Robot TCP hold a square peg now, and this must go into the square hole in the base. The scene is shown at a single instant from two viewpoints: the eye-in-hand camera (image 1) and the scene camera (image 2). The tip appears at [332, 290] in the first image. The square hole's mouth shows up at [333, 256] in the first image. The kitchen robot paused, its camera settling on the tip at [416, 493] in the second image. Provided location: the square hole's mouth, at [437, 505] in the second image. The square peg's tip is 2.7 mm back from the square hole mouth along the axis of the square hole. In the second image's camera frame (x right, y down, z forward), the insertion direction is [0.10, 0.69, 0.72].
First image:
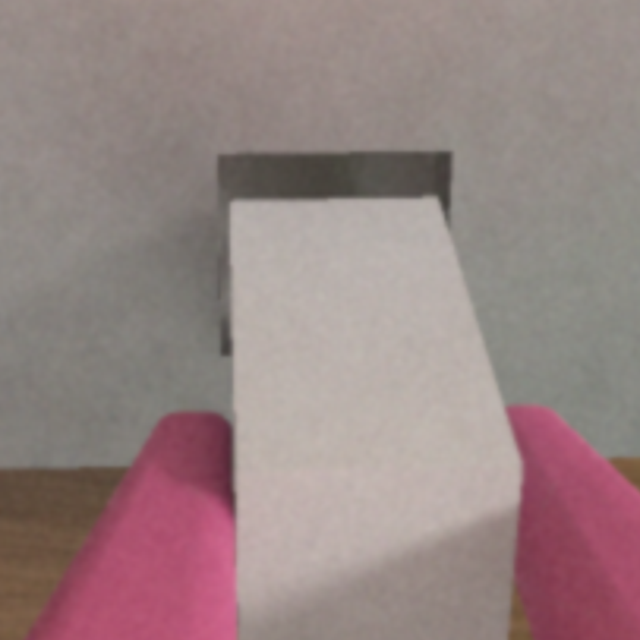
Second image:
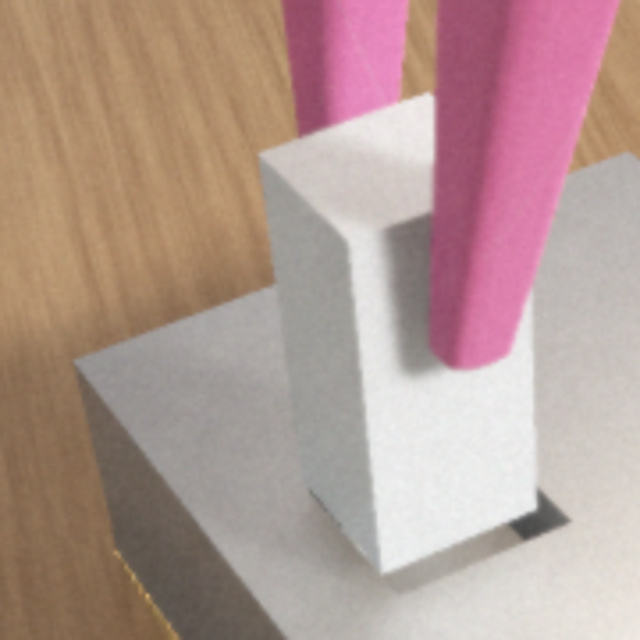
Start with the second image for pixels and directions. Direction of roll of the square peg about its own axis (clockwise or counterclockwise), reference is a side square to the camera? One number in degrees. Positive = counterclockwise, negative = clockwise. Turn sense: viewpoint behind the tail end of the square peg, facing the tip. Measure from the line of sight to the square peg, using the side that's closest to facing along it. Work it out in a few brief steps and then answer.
Across its tip, its midline runs from [340, 525] to [491, 463]
Square to the camera, that would run from [331, 501] to [503, 486]
So it's rolled about 26° counterclockwise
Answer: 26

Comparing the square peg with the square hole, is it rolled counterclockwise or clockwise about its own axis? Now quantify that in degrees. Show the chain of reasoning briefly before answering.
Across its tip, its midline runs from [340, 525] to [491, 463]
Matched to the square hole, that would run from [340, 525] to [491, 463]
So it's rolled about 0°
Answer: 0°

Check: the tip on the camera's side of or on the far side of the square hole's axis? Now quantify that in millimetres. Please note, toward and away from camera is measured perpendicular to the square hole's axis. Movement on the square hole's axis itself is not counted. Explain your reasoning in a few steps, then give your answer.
The second image: tip at [416, 493], square hole at [437, 505]
The first image: tip at [332, 290], square hole at [333, 256]
Let g be the gap along the axis, d the offset away from the second image's camera, and s the offset to the right in the second image
s ≈ -2.3 mm
In the second image it looks 1.6 mm out along the axis: 0.77 g + 0.64 d = 1.6
In the first image it looks 3.4 mm out along the axis: 0.48 g - 0.5 d - 0.72 s = 3.4
Solving: g = 2.8 mm, d = -0.8 mm
Answer: 0.8 mm to the camera's side

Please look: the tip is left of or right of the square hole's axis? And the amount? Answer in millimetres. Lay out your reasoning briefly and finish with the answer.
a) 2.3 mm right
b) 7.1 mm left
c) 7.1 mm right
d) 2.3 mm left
Tip at [416, 493], square hole at [437, 505]
Gap along the axis ≈ 2.7 mm
Pushed straight in, it lands at [418, 511]
Its miss has a component of 19.1 px left
Scale that way ≈ 8.28 px/mm
Offset = 19.1 / 8.28 = 2.3 mm
Answer: d

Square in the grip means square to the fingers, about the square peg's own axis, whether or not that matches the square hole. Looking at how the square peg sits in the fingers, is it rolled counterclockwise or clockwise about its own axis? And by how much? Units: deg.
0°
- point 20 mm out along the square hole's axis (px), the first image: [348, 361]
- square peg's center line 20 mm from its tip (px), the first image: [348, 400]
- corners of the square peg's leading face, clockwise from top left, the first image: [229, 201], [437, 197], [428, 374], [232, 378]
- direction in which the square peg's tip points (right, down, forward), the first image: [-0.03, -0.42, 0.91]
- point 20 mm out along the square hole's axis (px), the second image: [426, 369]
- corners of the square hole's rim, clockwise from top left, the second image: [306, 489], [472, 421], [572, 522], [398, 596]
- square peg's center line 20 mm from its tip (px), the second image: [405, 356]
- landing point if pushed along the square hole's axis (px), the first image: [330, 277]
